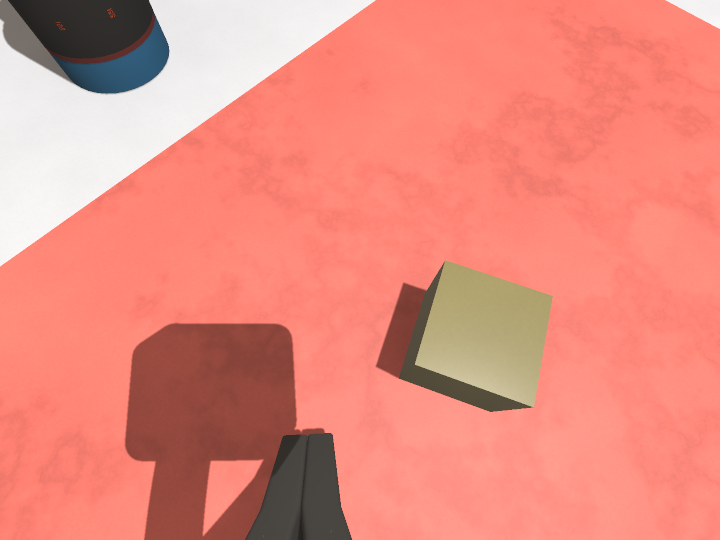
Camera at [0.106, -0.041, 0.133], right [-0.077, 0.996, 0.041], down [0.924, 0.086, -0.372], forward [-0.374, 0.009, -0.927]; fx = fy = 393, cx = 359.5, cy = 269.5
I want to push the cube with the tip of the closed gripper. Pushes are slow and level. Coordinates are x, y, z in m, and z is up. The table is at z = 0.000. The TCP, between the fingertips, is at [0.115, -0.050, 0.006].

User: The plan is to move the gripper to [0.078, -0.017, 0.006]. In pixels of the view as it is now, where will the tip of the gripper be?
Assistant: [426, 343]

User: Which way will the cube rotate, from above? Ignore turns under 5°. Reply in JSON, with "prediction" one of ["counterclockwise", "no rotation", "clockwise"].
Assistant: {"prediction": "clockwise"}

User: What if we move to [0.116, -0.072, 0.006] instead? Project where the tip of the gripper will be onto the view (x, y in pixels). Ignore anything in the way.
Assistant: [234, 457]

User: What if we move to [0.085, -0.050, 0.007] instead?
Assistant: [320, 356]
